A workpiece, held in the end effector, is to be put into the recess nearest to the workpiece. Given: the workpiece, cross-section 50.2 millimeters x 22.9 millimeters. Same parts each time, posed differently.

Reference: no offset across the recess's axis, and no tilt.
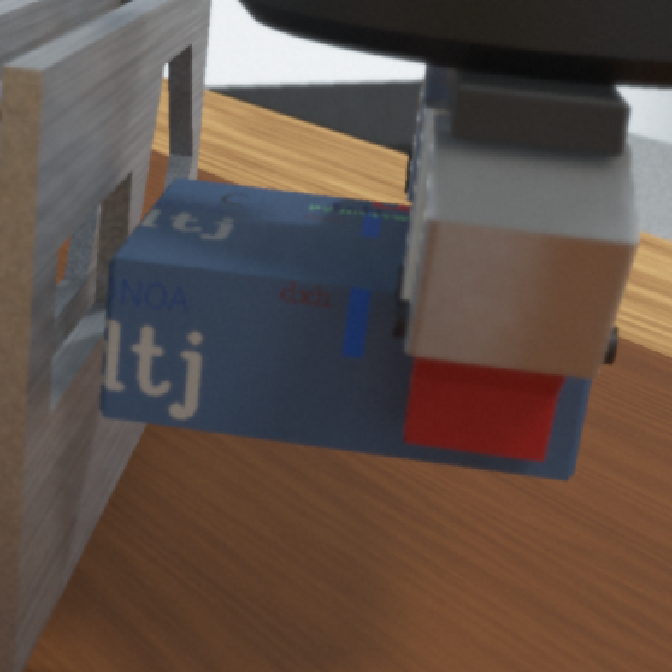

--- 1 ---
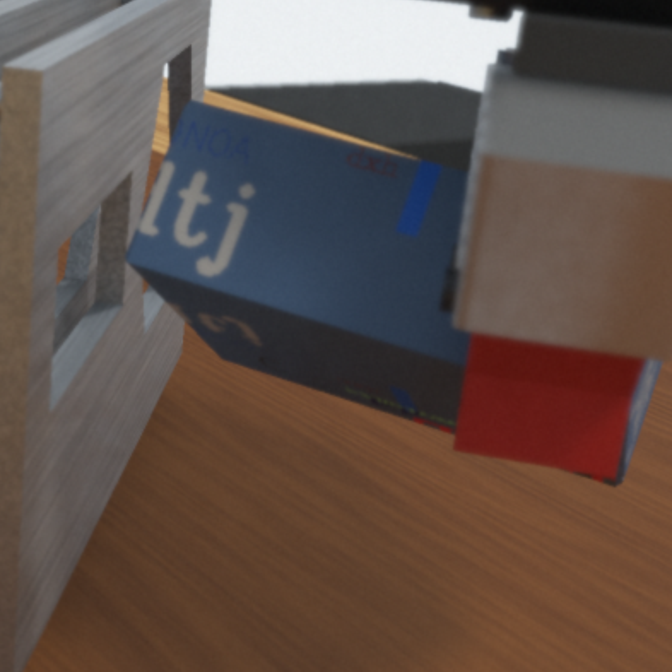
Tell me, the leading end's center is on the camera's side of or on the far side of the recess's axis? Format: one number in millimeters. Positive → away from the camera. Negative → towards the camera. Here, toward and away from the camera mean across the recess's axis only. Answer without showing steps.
-8.9
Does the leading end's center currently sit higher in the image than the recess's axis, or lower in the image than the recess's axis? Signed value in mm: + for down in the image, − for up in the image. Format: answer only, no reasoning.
-7.7
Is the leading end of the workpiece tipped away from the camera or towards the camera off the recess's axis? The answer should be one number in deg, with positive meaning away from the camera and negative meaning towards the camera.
13.3
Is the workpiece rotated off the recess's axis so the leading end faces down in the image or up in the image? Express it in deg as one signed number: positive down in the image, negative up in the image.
-9.2
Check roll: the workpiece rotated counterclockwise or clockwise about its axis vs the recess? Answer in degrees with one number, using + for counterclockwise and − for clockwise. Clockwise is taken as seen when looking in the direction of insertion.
-31.3
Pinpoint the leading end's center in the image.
[202, 241]

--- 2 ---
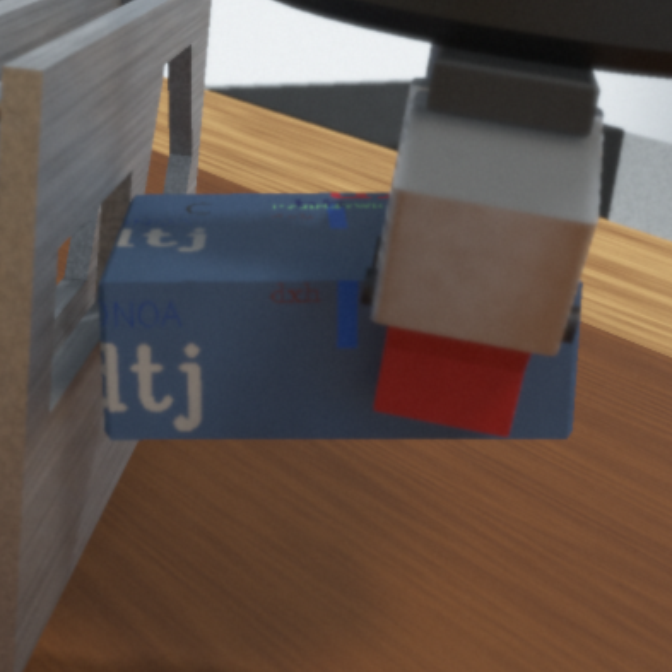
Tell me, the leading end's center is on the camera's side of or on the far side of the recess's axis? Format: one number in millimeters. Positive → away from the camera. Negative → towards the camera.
2.2
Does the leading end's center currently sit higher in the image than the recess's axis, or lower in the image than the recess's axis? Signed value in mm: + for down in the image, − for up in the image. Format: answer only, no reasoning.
3.4
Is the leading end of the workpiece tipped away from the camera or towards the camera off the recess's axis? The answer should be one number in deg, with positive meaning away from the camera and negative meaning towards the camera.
-3.8
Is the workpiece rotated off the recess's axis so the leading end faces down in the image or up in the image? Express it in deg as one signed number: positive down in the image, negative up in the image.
7.6
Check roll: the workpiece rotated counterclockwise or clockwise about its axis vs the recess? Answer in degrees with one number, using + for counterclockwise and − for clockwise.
0.4
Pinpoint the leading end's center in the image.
[118, 306]

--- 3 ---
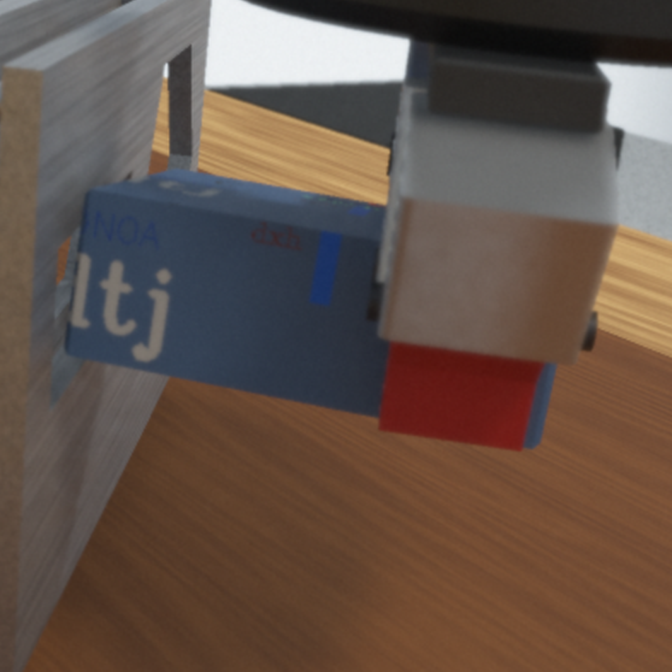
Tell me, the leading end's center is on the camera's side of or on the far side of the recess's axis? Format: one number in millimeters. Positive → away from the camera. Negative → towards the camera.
-0.3
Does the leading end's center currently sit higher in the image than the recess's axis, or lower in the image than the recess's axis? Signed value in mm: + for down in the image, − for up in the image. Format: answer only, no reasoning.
-4.8
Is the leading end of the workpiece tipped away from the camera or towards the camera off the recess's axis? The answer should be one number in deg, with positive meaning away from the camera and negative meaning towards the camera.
4.0
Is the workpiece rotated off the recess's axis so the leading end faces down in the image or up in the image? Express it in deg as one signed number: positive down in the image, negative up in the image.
-3.4
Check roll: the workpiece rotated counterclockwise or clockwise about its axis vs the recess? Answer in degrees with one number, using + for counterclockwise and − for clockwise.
-8.1
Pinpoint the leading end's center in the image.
[121, 251]
